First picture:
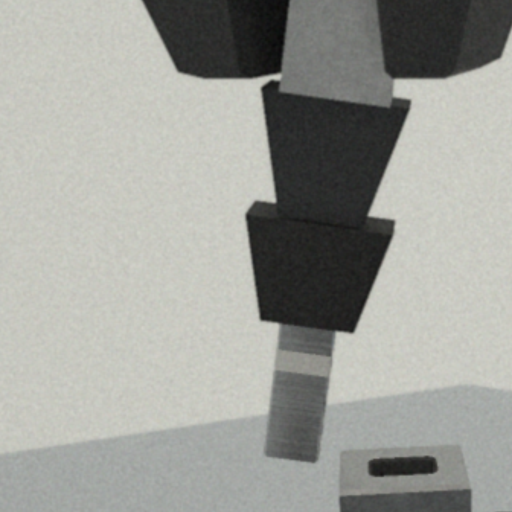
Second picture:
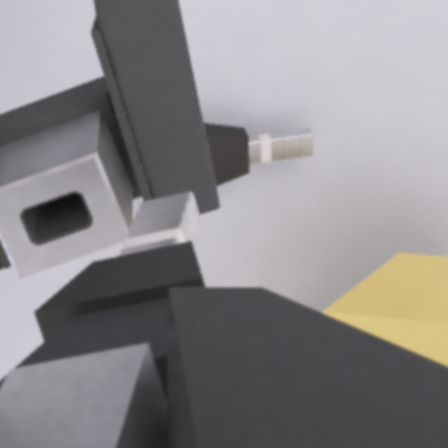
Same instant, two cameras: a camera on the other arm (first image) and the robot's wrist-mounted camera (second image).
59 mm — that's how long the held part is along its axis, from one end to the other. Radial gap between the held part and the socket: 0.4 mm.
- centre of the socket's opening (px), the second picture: (56, 218)
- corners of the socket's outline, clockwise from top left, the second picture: (20, 212), (78, 191), (92, 224), (34, 244)
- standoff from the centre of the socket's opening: 0.6 mm

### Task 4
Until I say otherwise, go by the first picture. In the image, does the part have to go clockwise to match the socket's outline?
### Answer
No.

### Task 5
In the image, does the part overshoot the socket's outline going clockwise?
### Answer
Yes.
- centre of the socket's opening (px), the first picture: (402, 466)
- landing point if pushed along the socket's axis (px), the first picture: (292, 459)
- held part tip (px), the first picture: (291, 453)

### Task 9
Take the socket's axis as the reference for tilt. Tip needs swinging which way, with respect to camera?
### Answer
Toward the camera.

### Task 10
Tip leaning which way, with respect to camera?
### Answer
Away from the camera.
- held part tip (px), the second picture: (170, 209)

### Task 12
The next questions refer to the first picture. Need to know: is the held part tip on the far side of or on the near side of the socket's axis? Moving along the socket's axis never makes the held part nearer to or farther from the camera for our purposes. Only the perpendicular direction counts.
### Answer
far side
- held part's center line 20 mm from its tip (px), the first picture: (316, 262)
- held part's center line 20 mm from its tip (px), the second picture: (137, 303)
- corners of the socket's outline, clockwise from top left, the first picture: (370, 459), (432, 456), (435, 472), (371, 475)
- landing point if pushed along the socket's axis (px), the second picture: (169, 207)
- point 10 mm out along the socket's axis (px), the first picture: (399, 368)
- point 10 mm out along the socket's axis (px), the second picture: (49, 259)
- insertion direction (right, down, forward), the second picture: [0.00, -0.28, 0.96]

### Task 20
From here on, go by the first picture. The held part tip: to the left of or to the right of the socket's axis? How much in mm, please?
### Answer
10.9 mm left

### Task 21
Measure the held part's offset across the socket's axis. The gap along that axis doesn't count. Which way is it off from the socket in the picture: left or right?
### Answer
Left

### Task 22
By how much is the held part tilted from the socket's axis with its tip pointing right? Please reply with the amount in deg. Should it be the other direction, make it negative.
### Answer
-9.5

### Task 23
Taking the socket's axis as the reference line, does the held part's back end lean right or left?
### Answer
right

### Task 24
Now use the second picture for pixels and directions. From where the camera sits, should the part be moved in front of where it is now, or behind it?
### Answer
behind

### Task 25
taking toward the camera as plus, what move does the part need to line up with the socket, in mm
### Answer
-1.7 mm
